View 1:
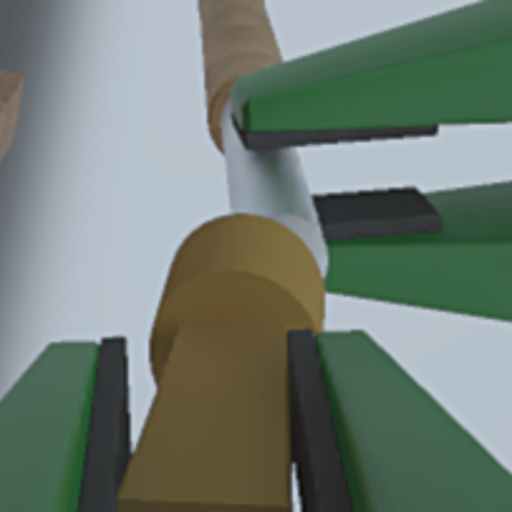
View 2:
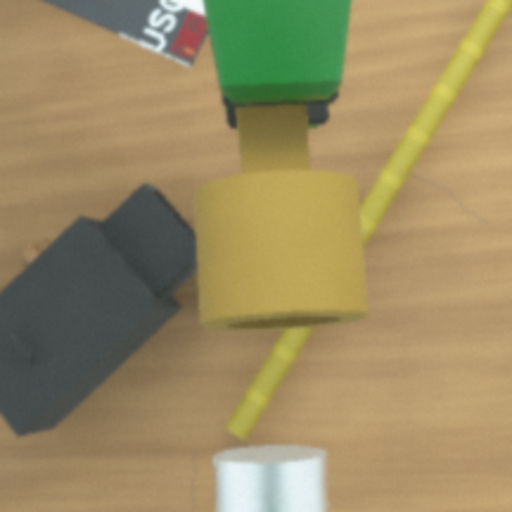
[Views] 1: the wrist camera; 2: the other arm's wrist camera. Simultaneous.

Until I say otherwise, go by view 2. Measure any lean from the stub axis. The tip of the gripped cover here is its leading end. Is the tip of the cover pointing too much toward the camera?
Yes
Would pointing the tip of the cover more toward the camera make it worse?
Yes
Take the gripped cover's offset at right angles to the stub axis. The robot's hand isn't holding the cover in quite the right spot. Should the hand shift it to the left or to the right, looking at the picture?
It should shift it to the left.
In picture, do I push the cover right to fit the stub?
No
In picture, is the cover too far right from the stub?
Yes
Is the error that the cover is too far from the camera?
Yes
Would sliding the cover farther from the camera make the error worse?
Yes
